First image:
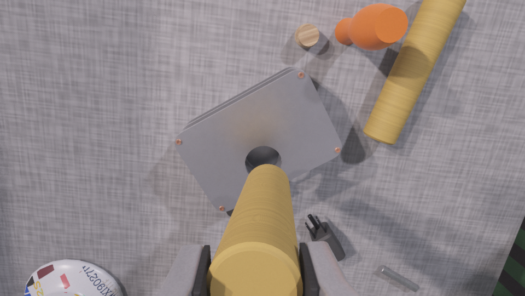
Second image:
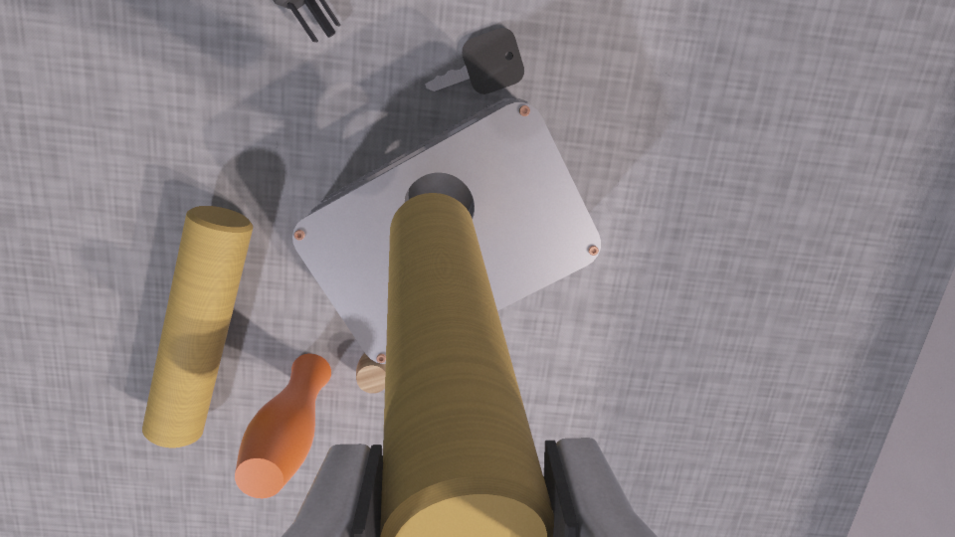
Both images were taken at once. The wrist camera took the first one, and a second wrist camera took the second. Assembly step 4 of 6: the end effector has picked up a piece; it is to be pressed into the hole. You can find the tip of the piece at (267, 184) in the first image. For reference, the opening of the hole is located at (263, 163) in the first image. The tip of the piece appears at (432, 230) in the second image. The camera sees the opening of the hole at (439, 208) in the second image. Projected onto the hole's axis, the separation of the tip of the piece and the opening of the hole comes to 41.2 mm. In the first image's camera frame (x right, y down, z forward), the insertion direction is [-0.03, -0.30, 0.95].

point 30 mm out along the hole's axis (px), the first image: (265, 177)
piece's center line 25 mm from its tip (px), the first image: (266, 194)
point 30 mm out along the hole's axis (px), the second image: (436, 224)
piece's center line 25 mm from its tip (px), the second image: (435, 261)
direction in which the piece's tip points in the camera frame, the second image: [-0.11, -0.47, 0.87]
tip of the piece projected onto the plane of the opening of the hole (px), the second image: (435, 206)
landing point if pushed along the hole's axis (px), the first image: (265, 164)

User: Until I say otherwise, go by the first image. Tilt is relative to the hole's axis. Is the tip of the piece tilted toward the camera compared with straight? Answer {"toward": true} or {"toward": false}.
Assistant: {"toward": false}

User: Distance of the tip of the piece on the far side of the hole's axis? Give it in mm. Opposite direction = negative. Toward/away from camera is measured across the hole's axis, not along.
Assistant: 1

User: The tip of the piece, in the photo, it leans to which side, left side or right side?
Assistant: right

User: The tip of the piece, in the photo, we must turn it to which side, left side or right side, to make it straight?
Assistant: left
